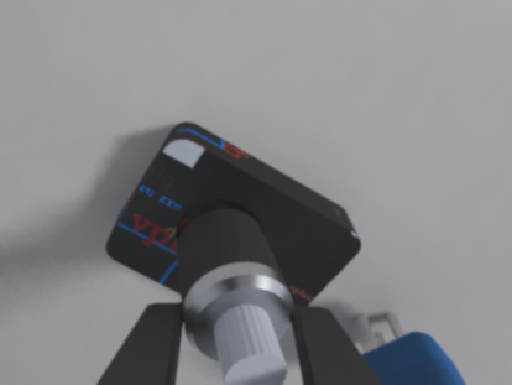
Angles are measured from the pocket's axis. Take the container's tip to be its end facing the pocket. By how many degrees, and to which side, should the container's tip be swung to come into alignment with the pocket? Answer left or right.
12 degrees, right

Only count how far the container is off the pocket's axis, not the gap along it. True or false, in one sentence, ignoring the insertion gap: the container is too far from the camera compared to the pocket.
False, it is not too far from the camera.
